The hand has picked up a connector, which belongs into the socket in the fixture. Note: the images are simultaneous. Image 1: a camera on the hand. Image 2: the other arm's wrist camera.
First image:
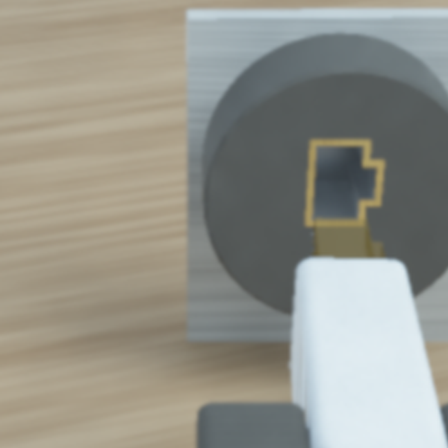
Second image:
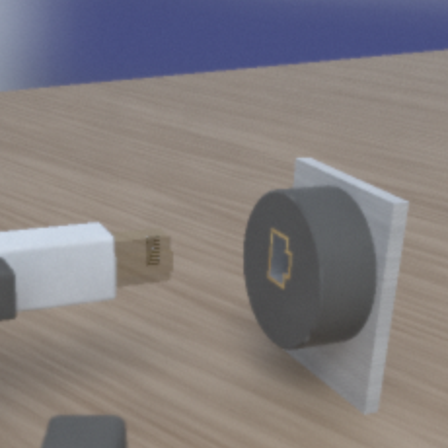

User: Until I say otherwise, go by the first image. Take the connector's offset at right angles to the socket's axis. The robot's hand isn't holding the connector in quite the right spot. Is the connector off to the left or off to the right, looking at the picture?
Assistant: It's off to the left.

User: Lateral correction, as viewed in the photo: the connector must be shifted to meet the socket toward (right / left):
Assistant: Right

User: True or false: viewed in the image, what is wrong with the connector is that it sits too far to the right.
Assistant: False

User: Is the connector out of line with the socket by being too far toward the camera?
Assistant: Yes

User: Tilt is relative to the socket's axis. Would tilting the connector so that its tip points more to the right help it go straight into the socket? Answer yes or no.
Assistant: no

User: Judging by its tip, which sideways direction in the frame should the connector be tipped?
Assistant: Left
